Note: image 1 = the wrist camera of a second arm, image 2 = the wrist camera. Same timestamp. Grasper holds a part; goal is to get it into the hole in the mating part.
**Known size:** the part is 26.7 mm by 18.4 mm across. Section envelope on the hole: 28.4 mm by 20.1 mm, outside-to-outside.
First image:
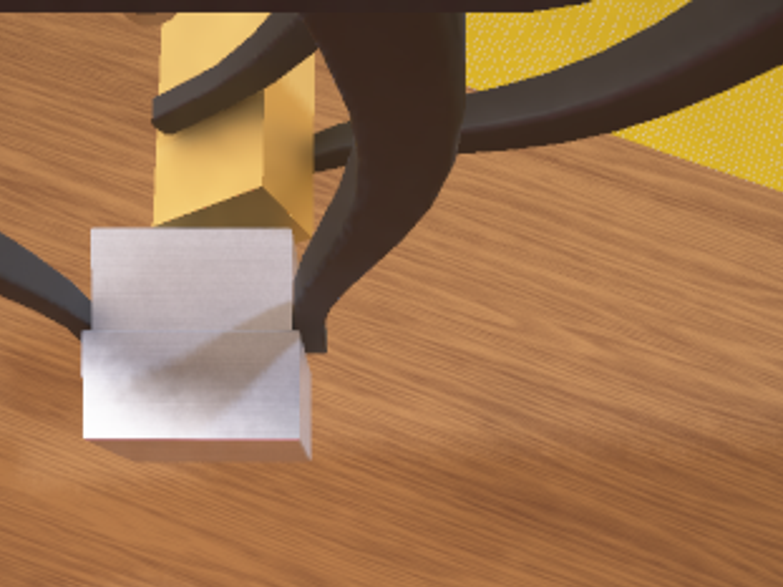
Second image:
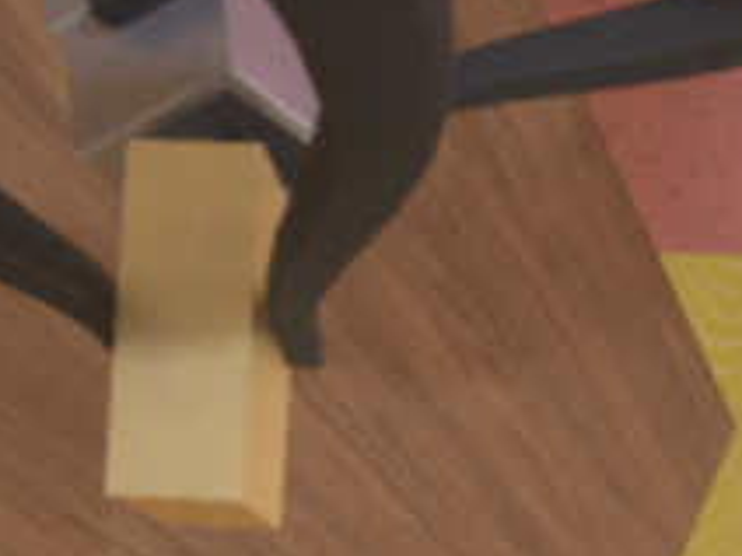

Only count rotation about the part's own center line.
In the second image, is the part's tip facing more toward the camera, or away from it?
Away
